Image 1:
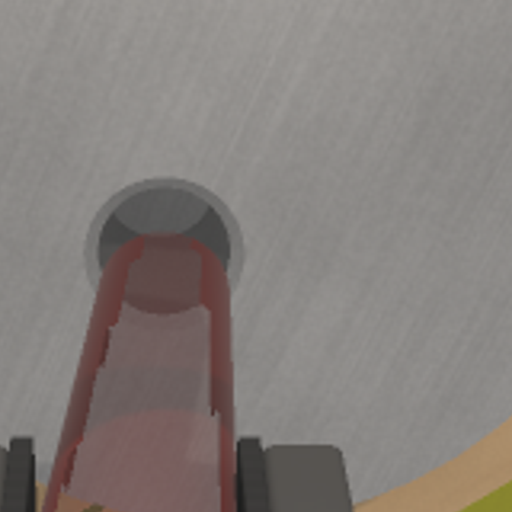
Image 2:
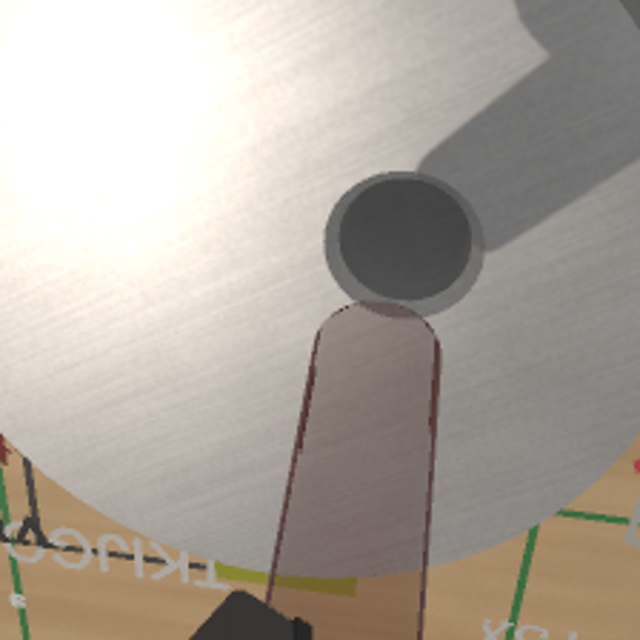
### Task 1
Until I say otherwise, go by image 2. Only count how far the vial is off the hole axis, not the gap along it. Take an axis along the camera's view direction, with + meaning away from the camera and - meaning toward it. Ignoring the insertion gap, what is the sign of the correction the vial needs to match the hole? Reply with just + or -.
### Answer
-
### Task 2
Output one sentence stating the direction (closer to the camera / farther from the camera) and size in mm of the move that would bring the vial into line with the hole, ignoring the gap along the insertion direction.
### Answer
Move it 2 mm closer to the camera.
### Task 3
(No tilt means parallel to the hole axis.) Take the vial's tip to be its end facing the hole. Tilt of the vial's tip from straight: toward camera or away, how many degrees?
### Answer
Toward, 2°
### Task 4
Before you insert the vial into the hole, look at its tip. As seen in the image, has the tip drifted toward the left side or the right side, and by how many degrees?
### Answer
The left side, 3 degrees
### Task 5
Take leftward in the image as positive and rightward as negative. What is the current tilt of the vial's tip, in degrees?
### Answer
3°
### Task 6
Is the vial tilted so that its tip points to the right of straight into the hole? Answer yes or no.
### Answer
no
